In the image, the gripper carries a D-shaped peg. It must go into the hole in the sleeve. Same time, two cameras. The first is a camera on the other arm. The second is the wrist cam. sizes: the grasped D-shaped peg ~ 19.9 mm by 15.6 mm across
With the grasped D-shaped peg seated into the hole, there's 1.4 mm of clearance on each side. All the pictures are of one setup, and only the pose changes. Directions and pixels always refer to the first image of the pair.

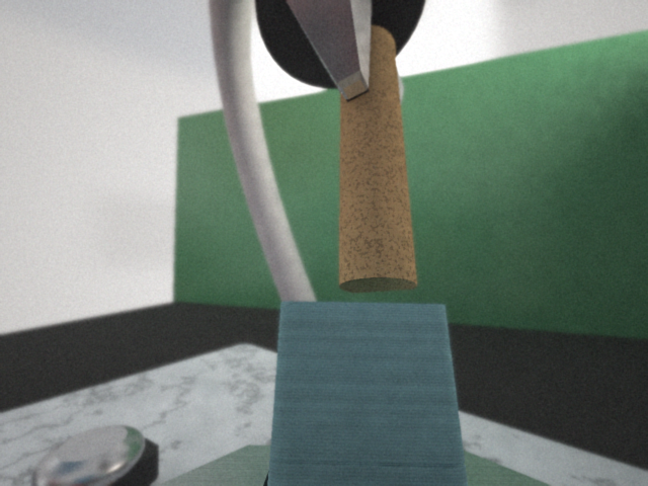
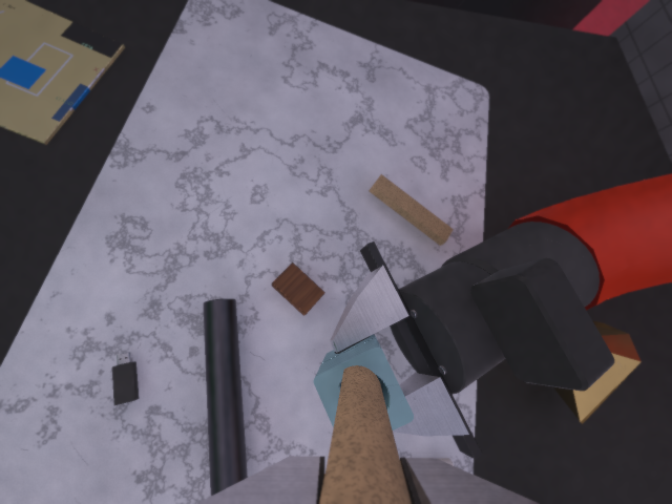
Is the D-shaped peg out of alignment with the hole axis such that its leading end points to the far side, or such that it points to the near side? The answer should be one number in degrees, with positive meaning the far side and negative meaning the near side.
0
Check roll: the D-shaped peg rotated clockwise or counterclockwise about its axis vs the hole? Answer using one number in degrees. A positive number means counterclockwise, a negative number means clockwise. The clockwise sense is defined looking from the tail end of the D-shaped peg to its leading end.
-27
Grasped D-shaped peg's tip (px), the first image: x=377, y=287
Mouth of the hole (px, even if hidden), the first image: x=355, y=313
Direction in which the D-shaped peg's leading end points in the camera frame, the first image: [-0.03, 0.93, -0.36]

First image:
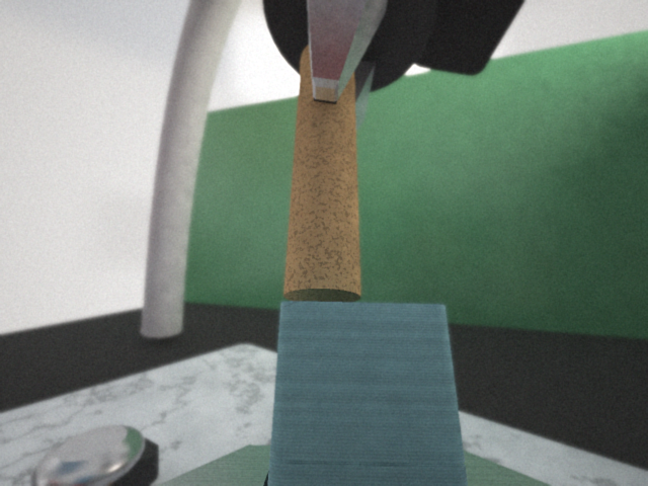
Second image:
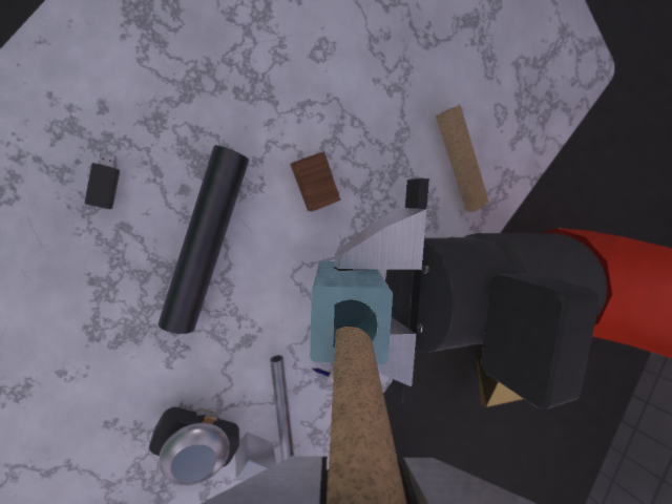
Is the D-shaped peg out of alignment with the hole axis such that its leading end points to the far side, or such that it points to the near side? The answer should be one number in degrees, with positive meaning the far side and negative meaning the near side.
-1
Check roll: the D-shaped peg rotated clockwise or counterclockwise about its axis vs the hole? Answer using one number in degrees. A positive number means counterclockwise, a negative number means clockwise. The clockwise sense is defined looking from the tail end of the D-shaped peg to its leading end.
1
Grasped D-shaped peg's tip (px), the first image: x=322, y=297
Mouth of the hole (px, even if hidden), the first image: x=355, y=313
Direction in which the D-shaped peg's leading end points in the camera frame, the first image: [-0.02, 0.92, -0.38]

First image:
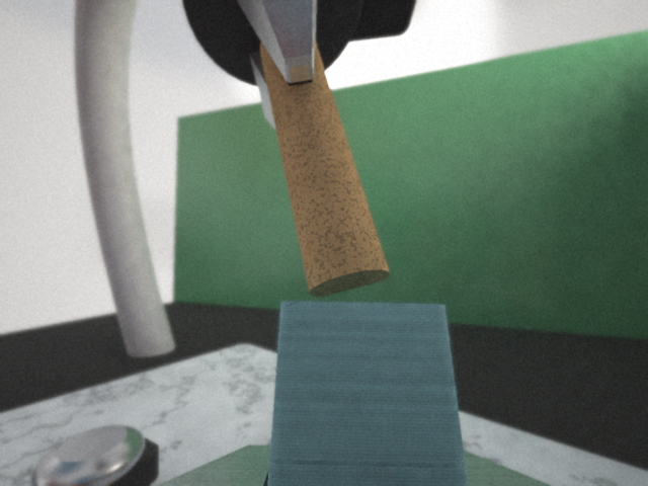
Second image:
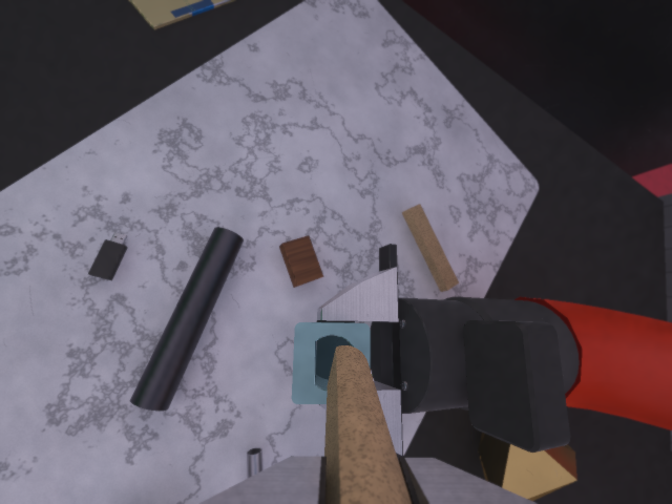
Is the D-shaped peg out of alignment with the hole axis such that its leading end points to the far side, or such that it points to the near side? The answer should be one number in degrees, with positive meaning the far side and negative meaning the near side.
0
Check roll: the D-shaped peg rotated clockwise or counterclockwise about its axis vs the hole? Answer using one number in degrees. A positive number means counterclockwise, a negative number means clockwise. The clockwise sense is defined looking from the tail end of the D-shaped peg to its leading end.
-12
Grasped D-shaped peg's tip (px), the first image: x=349, y=284
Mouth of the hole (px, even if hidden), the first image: x=355, y=313
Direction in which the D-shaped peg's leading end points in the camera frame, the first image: [0.22, 0.90, -0.38]
